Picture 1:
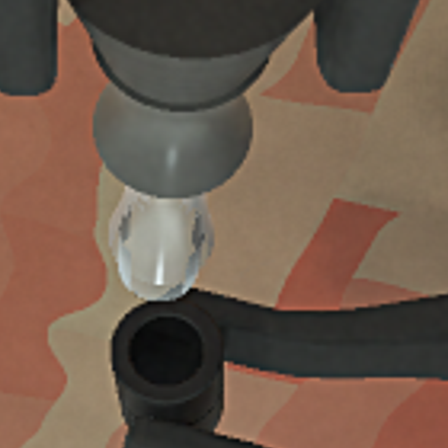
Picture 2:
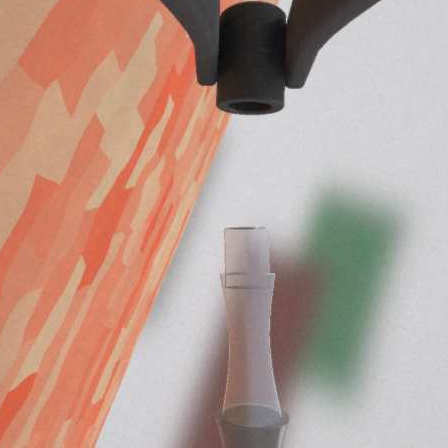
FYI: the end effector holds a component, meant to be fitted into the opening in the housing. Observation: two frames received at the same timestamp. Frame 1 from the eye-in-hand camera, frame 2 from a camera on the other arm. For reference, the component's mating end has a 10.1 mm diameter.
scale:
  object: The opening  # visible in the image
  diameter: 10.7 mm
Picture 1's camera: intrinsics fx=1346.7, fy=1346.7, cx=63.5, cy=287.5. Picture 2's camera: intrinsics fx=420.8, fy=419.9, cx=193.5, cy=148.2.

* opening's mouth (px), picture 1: [166, 348]
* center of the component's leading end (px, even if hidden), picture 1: [158, 264]
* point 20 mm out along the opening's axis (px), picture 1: [160, 293]
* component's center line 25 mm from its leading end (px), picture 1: [166, 183]
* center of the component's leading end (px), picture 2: [245, 228]
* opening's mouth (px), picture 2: [249, 107]
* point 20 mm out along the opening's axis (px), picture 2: [247, 189]
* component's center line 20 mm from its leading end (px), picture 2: [248, 319]
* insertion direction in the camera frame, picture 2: [0.05, -0.99, 0.15]
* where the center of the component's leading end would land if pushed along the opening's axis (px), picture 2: [249, 107]
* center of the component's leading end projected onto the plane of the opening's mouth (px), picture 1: [167, 348]
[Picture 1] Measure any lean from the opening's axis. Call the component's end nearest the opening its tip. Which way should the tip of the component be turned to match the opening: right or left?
Right
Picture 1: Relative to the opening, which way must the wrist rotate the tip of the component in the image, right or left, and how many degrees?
Right, 4 degrees
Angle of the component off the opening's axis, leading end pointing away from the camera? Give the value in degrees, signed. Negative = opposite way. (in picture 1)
5
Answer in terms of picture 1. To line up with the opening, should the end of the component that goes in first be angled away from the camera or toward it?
toward
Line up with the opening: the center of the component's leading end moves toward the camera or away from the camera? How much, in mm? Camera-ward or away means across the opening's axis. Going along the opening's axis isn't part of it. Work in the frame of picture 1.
0.0 mm
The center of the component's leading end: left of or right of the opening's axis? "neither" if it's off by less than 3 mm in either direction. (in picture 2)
neither
